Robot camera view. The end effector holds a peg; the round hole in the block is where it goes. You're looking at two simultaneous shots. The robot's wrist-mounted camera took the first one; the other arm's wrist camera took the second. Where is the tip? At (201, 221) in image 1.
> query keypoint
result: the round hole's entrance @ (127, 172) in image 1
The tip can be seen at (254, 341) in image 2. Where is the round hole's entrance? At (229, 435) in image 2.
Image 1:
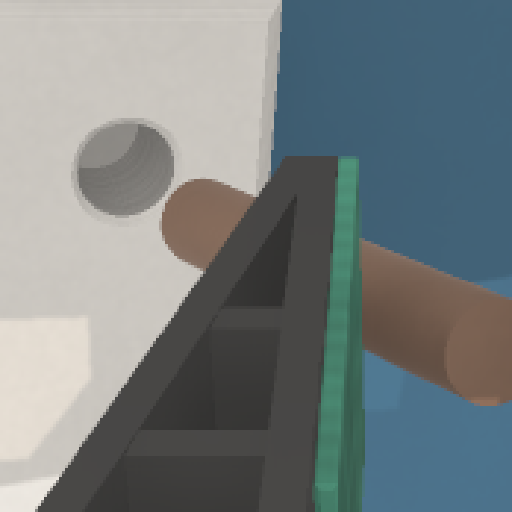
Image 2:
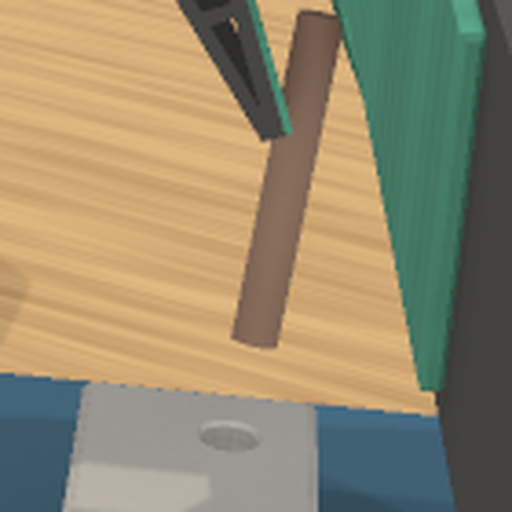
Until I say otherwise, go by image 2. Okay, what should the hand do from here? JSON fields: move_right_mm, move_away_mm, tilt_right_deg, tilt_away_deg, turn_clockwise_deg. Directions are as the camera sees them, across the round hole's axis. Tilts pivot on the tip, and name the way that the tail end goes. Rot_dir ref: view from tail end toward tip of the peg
{"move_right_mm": -1.7, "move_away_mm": -0.8, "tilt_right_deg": -6, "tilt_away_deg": -11, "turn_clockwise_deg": 0}
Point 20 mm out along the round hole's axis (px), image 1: (211, 289)
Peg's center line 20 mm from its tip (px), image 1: (345, 285)
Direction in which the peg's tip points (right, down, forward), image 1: [-0.46, -0.22, 0.86]
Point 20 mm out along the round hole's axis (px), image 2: (245, 266)
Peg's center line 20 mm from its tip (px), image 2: (291, 162)
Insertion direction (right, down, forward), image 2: [-0.06, 0.96, 0.28]
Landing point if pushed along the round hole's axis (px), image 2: (245, 434)
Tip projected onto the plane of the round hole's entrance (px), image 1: (155, 160)
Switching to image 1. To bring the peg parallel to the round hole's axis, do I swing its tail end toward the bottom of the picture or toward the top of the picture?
Down
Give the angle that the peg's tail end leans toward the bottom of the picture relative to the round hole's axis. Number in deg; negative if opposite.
-9.6
